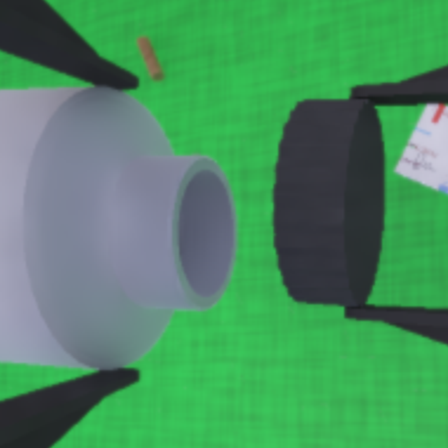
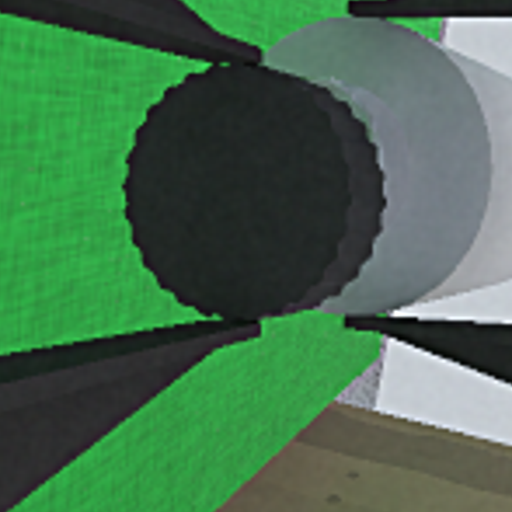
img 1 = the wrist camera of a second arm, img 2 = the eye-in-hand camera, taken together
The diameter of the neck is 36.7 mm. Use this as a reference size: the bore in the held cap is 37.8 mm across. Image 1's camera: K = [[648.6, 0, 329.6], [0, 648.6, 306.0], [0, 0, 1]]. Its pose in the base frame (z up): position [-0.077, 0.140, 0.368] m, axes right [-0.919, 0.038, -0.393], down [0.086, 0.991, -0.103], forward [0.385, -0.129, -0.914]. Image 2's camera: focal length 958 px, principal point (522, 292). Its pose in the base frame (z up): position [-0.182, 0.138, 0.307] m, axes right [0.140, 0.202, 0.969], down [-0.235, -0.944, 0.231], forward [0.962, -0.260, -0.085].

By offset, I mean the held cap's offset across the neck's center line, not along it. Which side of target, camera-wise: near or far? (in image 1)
Near.
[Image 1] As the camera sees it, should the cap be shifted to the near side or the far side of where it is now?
the far side
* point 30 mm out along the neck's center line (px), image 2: (215, 154)
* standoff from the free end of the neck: 27.1 mm
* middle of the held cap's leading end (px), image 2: (275, 196)
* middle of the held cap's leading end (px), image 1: (305, 203)
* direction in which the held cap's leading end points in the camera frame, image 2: [0.27, -0.06, 0.96]
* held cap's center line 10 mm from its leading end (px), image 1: (352, 205)
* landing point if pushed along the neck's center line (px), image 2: (343, 198)
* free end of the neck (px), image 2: (299, 163)
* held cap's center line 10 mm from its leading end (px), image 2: (244, 193)
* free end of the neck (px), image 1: (208, 234)
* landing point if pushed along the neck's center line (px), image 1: (188, 202)
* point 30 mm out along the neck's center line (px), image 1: (330, 237)
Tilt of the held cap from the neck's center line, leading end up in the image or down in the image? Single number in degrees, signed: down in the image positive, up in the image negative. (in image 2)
1.3
